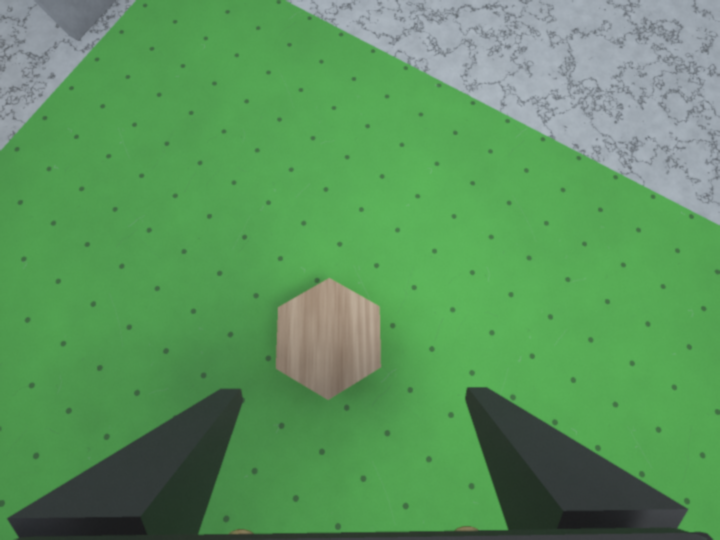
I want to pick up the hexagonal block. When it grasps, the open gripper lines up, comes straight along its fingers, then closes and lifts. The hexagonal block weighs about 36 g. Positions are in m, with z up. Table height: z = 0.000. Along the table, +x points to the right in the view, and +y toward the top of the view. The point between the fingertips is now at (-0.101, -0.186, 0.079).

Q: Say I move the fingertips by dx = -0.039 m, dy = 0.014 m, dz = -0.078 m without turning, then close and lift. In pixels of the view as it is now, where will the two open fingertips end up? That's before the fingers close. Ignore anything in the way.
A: (227, 337) and (349, 336)

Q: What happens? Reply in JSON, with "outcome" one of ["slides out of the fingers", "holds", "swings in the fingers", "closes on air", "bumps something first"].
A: {"outcome": "bumps something first"}

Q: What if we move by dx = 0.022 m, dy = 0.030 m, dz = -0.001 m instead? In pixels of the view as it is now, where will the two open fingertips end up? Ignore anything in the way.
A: (314, 300) and (521, 300)

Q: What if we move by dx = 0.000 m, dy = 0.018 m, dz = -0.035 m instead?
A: (274, 333) and (434, 332)
